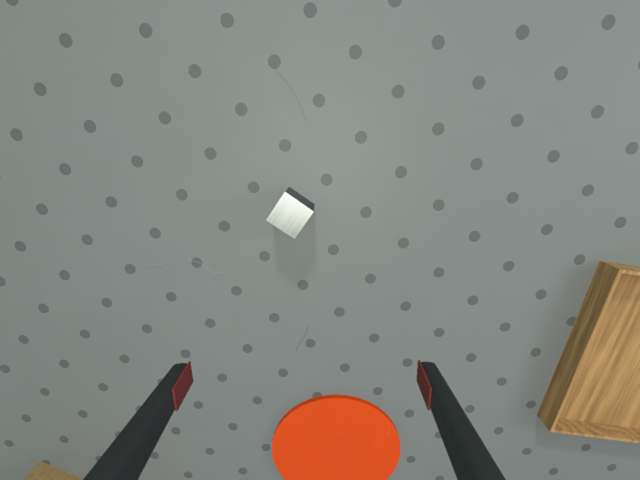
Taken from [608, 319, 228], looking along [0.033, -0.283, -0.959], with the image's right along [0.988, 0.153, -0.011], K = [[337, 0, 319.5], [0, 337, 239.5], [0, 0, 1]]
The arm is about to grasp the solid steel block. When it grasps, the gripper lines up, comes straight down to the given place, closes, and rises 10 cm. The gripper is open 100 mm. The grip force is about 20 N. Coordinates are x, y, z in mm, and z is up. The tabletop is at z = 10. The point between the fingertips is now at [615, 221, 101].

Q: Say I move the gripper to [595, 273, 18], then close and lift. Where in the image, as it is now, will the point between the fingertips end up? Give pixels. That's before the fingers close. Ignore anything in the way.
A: [291, 212]

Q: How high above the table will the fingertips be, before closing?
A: 8 mm

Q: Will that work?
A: Yes.

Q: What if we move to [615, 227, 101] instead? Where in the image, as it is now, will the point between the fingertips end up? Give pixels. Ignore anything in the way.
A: [306, 358]

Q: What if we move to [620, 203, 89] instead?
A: [310, 386]

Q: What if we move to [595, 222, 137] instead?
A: [238, 427]

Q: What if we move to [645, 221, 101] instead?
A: [370, 379]
